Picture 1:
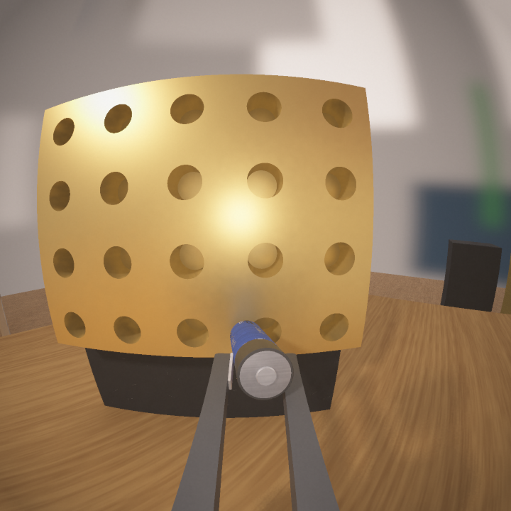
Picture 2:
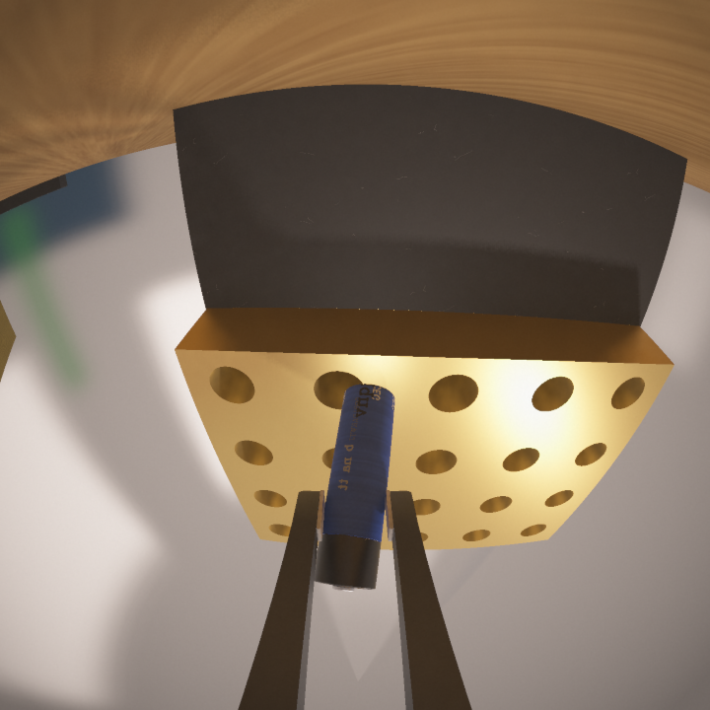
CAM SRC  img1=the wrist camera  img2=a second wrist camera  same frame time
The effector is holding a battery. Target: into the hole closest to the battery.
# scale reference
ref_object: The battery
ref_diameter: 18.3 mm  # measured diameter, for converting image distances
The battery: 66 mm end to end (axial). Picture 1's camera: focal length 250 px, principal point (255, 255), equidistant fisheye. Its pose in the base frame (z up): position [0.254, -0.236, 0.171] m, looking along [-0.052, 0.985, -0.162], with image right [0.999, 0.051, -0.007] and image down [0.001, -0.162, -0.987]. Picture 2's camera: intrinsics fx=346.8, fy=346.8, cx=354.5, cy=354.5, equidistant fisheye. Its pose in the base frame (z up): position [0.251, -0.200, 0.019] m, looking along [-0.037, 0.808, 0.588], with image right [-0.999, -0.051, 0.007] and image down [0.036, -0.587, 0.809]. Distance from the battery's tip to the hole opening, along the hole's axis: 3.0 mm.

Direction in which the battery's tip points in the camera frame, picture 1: [-0.13, 0.12, 0.98]
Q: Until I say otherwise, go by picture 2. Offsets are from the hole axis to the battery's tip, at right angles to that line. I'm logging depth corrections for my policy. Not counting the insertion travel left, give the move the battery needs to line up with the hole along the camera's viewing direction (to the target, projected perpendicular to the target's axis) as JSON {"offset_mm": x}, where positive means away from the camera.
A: {"offset_mm": 1}
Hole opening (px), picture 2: (339, 391)
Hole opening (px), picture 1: (265, 332)
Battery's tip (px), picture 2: (369, 397)
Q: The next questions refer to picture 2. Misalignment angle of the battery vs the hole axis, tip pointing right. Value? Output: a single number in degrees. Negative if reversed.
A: 3
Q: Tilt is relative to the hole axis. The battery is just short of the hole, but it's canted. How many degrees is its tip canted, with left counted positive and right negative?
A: -3°
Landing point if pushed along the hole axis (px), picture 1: (246, 333)
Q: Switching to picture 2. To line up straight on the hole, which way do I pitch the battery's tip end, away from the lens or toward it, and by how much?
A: Away from the lens, 17°
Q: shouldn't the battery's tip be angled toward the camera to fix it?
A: no
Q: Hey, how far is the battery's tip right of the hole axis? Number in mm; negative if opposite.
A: 11
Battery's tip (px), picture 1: (246, 336)
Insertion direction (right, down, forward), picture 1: [-0.06, -0.16, 0.99]
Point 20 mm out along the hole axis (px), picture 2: (333, 432)
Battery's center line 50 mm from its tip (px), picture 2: (350, 538)
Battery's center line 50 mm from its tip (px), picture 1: (258, 361)
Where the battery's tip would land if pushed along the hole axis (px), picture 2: (369, 391)
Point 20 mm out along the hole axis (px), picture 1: (269, 349)
